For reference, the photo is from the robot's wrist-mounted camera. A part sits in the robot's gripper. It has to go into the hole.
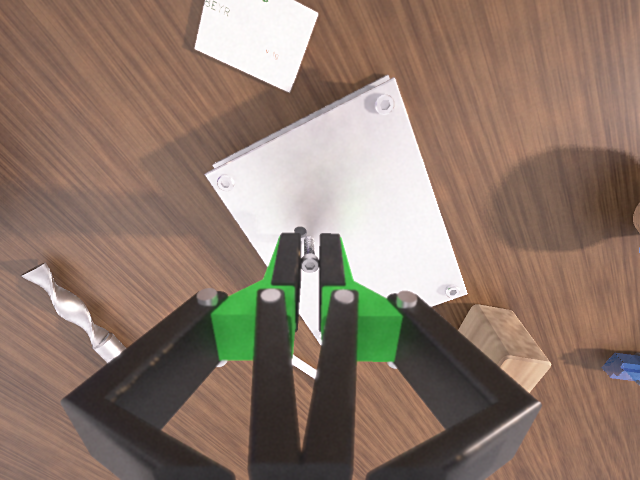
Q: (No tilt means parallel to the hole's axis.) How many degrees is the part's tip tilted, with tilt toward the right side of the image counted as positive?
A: -2.1°

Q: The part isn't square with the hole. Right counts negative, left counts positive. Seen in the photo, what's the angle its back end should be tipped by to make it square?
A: 2.1°

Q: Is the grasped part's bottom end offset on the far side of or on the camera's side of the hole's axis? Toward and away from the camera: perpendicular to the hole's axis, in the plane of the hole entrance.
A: Far side

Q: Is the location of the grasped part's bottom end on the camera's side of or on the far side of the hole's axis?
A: Far side

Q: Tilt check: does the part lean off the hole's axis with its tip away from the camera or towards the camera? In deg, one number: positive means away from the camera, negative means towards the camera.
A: 3.0
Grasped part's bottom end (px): (309, 240)
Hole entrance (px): (300, 232)
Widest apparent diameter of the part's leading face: 11 px
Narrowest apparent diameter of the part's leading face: 9 px
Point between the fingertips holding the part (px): (310, 256)
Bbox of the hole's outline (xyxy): [293, 226, 306, 238]
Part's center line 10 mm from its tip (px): (309, 253)
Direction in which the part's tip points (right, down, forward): [-0.05, -0.46, 0.89]
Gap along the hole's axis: 0 mm
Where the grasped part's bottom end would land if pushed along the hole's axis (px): (309, 240)
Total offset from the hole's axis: 5 mm
